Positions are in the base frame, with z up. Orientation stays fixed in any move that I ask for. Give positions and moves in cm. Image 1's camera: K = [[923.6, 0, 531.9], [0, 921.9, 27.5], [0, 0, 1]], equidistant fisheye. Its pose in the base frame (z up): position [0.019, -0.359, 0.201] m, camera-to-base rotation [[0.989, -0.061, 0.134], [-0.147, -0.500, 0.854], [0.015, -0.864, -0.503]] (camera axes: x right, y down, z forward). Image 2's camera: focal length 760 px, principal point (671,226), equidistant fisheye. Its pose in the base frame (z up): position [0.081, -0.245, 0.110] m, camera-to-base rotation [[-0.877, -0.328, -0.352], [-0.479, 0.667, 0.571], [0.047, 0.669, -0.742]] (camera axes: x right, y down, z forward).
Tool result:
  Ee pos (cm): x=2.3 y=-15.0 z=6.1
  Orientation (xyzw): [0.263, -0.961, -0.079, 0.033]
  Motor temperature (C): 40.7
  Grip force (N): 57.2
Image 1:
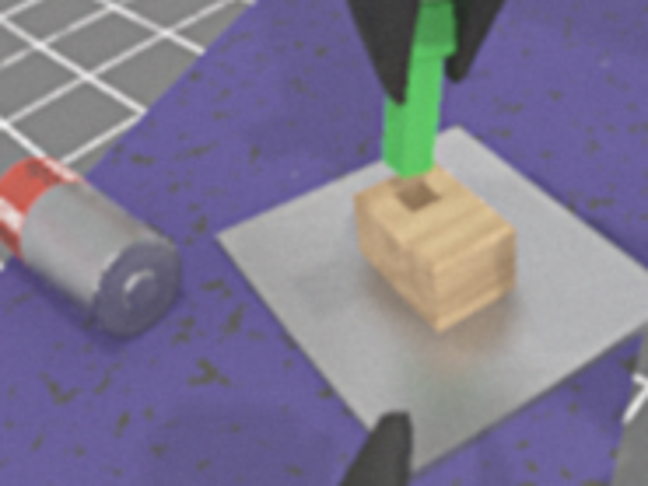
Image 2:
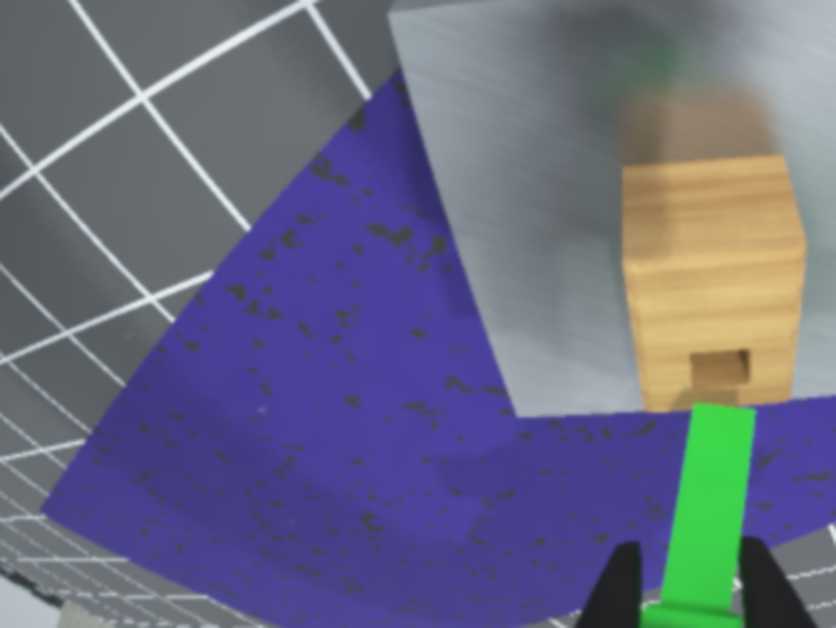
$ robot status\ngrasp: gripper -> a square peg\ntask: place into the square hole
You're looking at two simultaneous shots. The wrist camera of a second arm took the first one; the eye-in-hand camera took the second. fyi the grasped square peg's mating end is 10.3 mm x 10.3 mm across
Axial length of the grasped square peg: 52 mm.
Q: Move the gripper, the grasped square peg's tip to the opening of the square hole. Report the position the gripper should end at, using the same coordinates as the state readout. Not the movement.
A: x=2.5 y=-15.3 z=5.3
